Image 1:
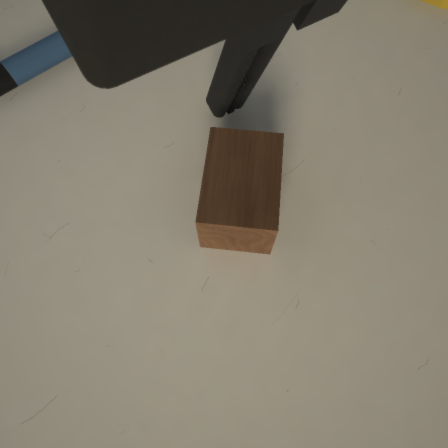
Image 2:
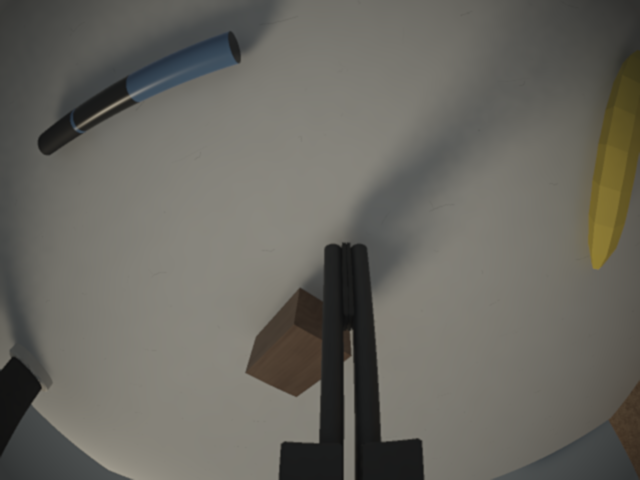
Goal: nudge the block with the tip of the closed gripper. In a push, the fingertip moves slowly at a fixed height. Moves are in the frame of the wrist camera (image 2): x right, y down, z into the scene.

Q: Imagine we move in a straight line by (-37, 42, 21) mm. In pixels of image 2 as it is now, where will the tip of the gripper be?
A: (277, 322)

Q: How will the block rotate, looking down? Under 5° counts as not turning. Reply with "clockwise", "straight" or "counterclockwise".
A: counterclockwise
